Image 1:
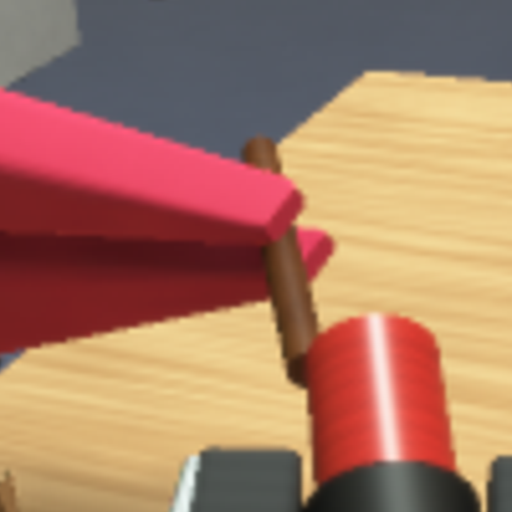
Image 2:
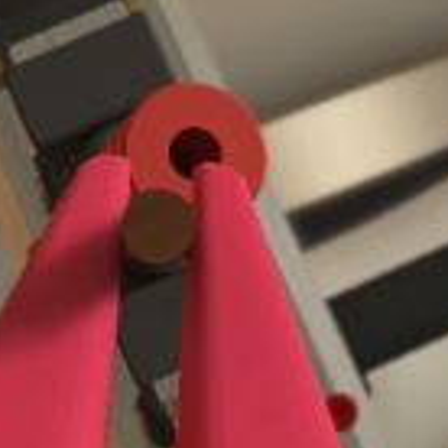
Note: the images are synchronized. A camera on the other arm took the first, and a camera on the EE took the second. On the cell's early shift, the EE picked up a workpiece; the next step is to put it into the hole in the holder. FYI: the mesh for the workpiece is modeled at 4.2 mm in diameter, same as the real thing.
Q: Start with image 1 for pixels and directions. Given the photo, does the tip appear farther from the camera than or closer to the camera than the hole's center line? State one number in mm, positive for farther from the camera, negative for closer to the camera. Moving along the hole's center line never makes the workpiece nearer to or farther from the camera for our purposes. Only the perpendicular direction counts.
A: 6.5
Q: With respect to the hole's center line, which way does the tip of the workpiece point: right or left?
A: Right
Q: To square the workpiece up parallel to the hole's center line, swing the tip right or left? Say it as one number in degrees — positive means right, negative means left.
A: -5
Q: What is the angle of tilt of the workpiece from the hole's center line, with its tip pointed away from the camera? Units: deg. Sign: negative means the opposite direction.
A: -15
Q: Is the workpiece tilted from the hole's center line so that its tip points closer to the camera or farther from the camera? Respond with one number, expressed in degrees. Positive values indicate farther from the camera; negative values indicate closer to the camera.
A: -15
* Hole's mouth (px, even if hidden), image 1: (371,354)
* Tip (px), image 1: (307,370)
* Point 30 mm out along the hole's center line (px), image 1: (345,125)
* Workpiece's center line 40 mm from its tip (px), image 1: (261,162)
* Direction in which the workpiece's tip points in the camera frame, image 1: [0.16, 0.46, -0.87]
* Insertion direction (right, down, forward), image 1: [0.08, 0.68, -0.73]
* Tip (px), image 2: (156,238)
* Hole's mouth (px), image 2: (195,154)
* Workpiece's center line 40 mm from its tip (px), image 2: (157,226)
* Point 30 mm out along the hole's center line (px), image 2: (300,52)
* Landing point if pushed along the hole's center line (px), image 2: (146,247)
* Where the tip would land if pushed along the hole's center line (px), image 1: (310,403)
